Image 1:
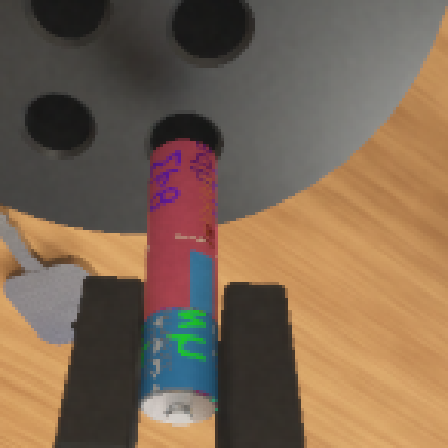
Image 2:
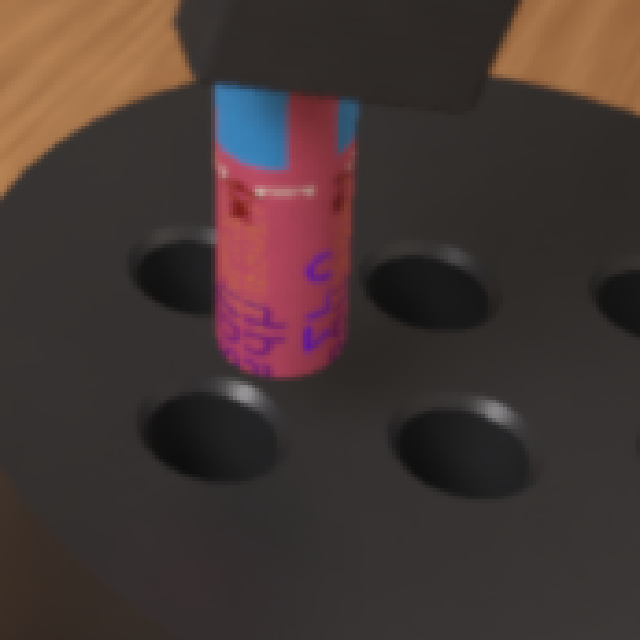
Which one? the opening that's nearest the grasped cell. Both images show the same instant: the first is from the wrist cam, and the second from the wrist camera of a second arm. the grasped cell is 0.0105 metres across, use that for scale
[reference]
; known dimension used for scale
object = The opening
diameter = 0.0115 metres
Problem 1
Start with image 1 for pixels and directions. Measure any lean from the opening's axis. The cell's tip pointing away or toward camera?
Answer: toward

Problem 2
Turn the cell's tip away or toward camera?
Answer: away

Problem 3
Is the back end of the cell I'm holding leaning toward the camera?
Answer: No.

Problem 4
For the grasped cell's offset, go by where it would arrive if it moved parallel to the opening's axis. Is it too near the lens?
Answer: Yes

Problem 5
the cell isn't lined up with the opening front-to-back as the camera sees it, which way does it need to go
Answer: back, away from the camera

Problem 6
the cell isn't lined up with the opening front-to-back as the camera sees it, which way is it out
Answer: forward, toward the camera
